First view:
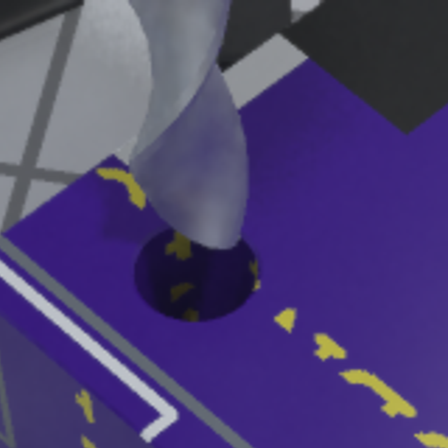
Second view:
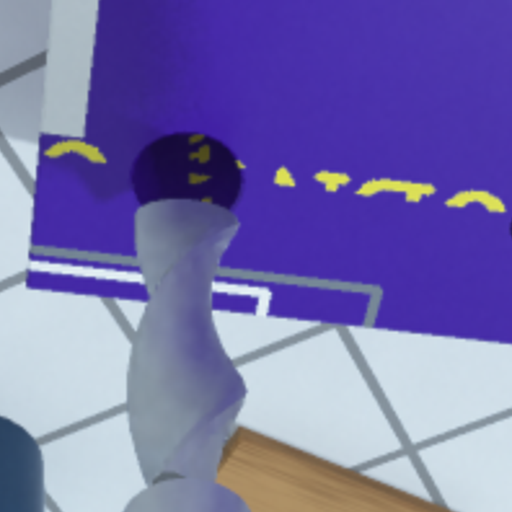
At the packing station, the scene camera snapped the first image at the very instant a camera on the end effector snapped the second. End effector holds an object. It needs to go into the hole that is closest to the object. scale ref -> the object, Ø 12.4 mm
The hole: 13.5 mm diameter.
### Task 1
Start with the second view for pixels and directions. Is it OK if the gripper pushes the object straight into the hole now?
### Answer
Yes. It's lined up and straight, so push it straight in.
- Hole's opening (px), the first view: [195, 269]
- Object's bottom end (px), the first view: [193, 214]
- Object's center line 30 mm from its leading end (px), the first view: [174, 21]
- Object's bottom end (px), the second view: [186, 219]
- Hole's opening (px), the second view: [186, 182]
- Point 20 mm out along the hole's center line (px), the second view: [186, 276]
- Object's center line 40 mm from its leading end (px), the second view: [186, 441]
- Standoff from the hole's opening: 9 mm
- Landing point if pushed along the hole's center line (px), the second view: [186, 179]
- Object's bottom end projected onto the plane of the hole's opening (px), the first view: [198, 266]
